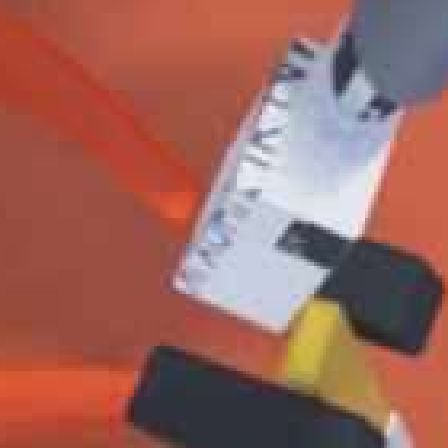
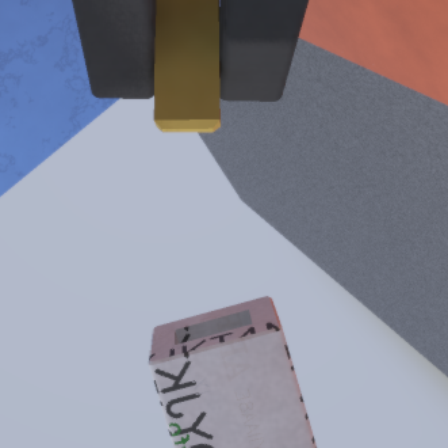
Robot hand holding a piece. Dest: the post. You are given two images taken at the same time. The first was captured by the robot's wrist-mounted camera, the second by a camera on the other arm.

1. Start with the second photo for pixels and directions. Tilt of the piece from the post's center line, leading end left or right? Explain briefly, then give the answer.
Leading end at [212, 326]
10 mm back along its center line: [235, 405]
If it were straight, that would be at [213, 418]
The difference has a component of 23.6 px right
At about 8.58 px/mm, that's 23.6 / 8.58 = 2.8 mm
Its back end leans asin(2.8 / 10) = 16° that way, so its leading end points left
=> Left

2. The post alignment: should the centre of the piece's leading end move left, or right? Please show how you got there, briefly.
Leading end at [212, 326], post at [187, 130]
Gap along the axis ≈ 24.6 mm
Pushed straight on, it lands at [210, 124]
Its miss has a component of 23.3 px right
Scale that way ≈ 7.67 px/mm
Offset = 23.3 / 7.67 = 3.0 mm
=> Left

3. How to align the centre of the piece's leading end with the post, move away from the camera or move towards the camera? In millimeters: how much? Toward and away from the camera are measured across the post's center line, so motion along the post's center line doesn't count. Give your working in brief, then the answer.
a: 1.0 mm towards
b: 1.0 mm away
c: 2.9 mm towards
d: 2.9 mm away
The second photo: leading end at [212, 326], post at [187, 130]
The first photo: leading end at [255, 237], post at [308, 336]
Let g be the gap along the axis, d the offset away from the second photo's camera, and s the offset to the right in the second photo
s ≈ 3.0 mm
In the second photo it looks 23.2 mm out along the axis: 0.97 g + 0.24 d = 23.2
In the first photo it looks 10.2 mm out along the axis: 0.25 g - 0.76 d + 0.61 s = 10.2
Solving: g = 24.6 mm, d = -2.9 mm
=> d

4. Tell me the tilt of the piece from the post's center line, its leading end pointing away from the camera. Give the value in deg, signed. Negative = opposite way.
-20
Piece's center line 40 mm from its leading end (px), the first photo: [402, 22]
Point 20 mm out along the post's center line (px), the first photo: [281, 291]
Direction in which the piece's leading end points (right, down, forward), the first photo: [-0.36, 0.52, 0.78]
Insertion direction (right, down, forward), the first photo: [0.05, 0.41, 0.91]
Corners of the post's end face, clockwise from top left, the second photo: [161, 129], [212, 128], [213, 132], [163, 132]
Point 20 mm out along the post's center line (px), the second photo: [187, 286]
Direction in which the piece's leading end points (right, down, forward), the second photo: [-0.28, -0.96, -0.06]
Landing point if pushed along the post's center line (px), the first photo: [291, 300]

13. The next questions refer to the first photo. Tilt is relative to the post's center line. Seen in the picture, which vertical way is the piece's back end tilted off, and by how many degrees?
Up, 9°

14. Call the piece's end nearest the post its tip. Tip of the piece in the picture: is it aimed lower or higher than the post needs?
lower
